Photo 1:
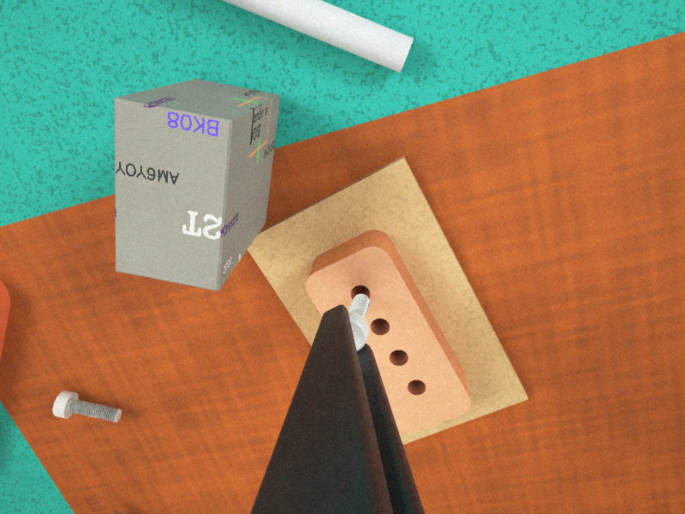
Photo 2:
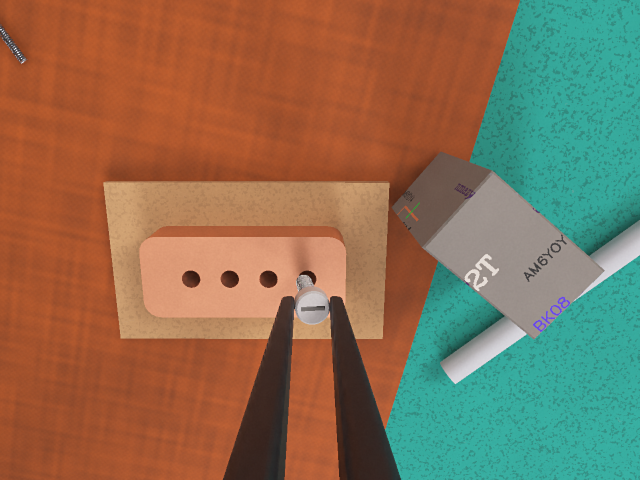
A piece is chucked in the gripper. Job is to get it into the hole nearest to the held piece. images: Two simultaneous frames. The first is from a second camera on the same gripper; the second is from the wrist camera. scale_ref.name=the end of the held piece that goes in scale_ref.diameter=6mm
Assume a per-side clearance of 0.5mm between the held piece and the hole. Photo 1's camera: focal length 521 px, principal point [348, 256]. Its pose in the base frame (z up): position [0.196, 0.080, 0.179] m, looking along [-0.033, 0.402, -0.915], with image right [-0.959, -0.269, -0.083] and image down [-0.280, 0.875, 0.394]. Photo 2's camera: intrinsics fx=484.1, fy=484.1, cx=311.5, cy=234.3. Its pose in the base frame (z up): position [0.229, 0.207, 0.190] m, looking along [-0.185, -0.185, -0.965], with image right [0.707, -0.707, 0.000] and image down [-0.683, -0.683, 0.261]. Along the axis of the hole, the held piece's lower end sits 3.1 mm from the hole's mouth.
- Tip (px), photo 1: [361, 301]
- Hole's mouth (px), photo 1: [360, 294]
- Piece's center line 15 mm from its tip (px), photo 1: [354, 319]
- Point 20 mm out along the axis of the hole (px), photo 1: [356, 323]
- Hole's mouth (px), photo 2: [307, 279]
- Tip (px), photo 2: [303, 282]
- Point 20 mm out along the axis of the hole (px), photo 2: [306, 299]
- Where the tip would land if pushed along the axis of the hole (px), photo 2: [303, 279]
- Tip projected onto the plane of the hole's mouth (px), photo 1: [362, 297]
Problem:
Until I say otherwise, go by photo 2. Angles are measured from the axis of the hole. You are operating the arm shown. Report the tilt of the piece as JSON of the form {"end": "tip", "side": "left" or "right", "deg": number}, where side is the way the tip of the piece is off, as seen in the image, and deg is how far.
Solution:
{"end": "tip", "side": "left", "deg": 7}
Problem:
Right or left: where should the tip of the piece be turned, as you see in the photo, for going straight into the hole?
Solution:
right
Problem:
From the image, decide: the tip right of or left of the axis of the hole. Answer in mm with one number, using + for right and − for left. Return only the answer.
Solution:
-1.3
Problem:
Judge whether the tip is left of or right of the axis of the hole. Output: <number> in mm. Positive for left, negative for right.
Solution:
1.3
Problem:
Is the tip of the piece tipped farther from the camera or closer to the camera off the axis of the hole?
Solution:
Farther
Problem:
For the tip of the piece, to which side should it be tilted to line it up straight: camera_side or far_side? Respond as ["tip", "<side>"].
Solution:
["tip", "camera_side"]
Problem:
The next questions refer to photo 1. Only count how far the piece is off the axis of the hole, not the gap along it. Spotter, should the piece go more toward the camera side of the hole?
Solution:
Yes
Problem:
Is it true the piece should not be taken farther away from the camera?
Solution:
Yes
